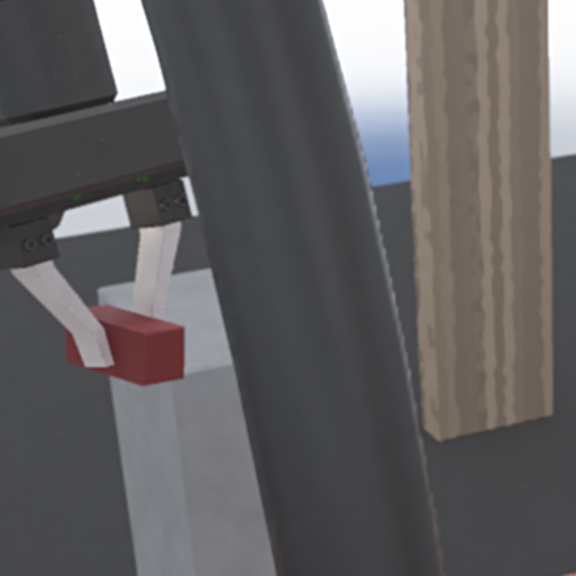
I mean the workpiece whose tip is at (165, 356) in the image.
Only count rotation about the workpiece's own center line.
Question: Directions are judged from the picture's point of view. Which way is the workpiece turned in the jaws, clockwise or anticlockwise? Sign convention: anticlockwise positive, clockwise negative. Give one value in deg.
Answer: -10

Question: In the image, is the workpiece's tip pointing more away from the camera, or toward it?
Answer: toward
